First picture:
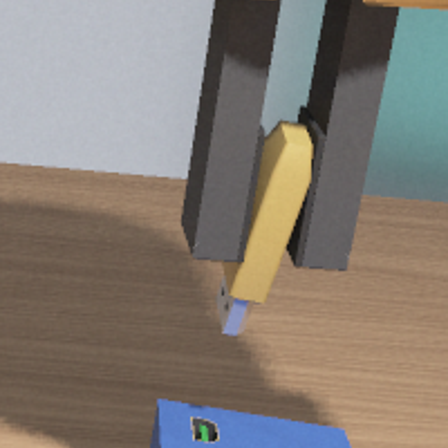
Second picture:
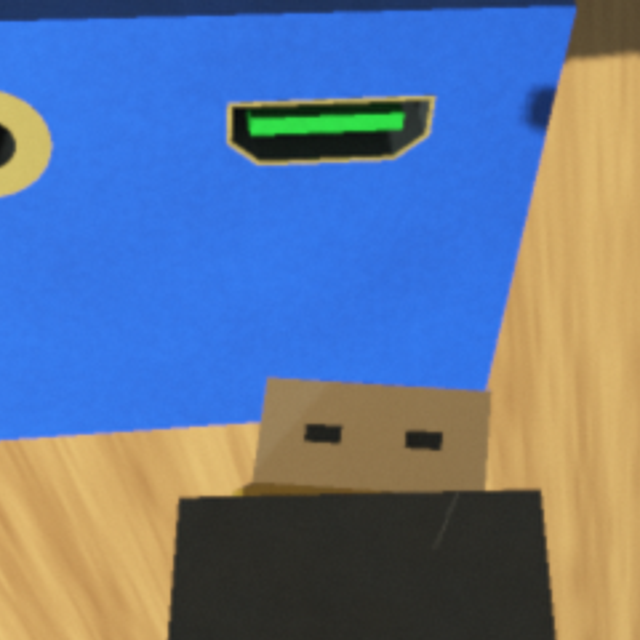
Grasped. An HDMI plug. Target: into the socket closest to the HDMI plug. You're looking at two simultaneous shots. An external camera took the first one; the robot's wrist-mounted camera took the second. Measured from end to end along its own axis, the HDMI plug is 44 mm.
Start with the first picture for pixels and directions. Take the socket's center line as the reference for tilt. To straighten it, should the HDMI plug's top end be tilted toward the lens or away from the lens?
Away from the lens, 14 degrees.
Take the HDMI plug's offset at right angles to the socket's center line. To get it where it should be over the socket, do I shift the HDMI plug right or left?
left
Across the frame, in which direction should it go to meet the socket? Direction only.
left
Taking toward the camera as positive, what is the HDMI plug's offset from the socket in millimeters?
1 mm
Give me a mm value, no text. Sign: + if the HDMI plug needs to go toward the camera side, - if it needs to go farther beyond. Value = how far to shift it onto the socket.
-1
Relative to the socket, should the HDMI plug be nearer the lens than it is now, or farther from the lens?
Farther
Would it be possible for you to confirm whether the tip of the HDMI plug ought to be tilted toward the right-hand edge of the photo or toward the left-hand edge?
It ought to be tilted toward the right-hand edge.
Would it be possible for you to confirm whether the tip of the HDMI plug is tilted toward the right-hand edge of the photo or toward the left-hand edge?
It is tilted toward the left-hand edge.
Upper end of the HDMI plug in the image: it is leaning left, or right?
right
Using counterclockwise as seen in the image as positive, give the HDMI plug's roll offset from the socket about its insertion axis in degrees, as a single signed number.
6
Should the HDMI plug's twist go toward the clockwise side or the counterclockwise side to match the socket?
clockwise
